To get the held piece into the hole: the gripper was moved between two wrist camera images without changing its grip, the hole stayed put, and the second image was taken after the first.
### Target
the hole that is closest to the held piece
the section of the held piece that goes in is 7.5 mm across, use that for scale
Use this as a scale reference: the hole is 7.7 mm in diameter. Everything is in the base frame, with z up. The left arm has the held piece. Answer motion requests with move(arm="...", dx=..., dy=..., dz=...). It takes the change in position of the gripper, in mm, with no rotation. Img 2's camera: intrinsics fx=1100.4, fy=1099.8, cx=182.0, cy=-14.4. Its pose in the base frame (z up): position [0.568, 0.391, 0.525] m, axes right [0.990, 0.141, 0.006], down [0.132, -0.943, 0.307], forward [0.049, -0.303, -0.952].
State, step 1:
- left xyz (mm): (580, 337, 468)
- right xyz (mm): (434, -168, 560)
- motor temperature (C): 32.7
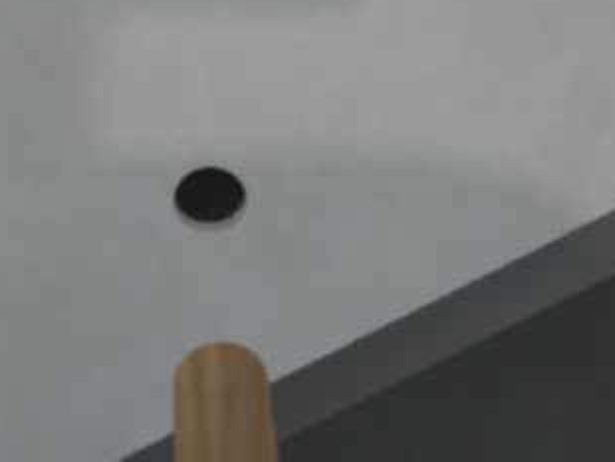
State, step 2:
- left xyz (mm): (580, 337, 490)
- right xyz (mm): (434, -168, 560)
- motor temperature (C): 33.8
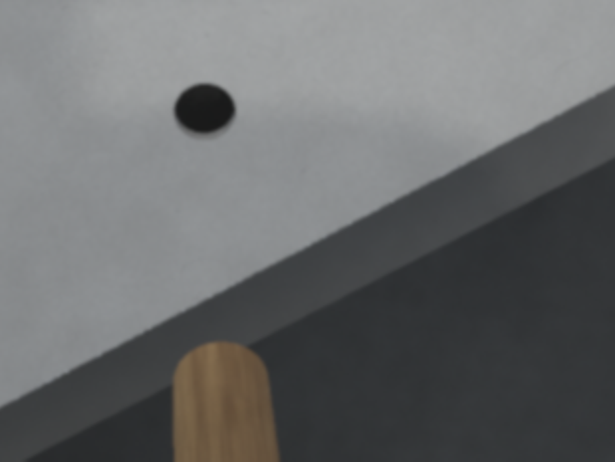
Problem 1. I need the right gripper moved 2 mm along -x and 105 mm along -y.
move(arm="right", dx=-2, dy=-105, dz=0)
